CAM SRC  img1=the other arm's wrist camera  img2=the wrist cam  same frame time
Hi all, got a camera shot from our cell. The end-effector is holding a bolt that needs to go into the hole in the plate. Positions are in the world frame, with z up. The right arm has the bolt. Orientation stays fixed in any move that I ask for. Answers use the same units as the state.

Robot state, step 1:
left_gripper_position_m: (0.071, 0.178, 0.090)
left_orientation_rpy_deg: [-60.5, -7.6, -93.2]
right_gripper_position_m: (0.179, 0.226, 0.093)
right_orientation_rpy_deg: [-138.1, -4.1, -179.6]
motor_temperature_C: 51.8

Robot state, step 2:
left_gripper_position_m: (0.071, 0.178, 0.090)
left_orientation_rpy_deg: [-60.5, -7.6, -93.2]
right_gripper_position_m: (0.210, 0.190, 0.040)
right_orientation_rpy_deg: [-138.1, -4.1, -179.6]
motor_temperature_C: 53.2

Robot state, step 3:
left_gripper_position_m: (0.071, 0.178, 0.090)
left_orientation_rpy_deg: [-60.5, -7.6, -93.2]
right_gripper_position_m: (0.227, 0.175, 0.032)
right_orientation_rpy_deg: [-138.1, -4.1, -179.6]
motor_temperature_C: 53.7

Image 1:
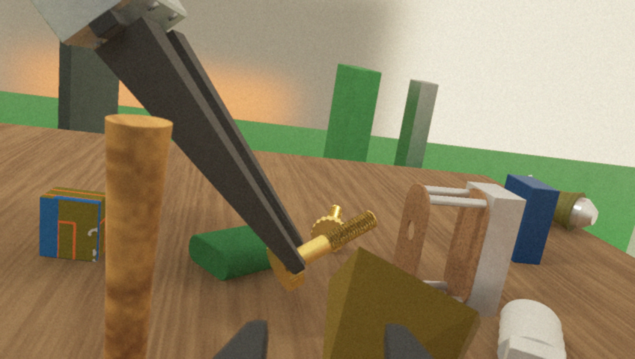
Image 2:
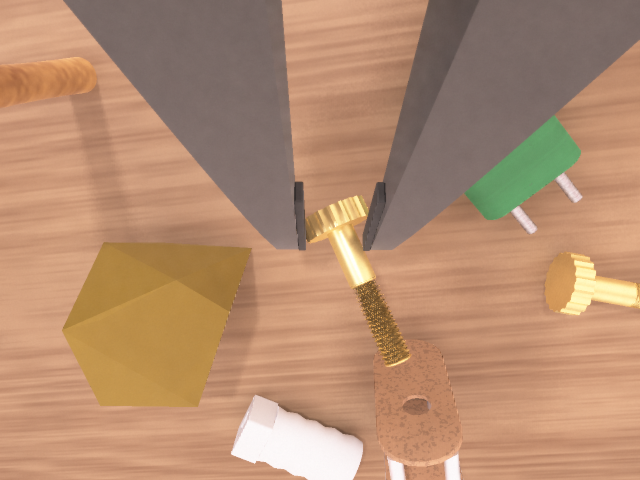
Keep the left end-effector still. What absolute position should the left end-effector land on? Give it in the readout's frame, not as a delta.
(0.071, 0.178, 0.090)

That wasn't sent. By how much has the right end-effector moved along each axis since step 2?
(0.017, -0.015, -0.008)

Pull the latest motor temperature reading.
53.7 C
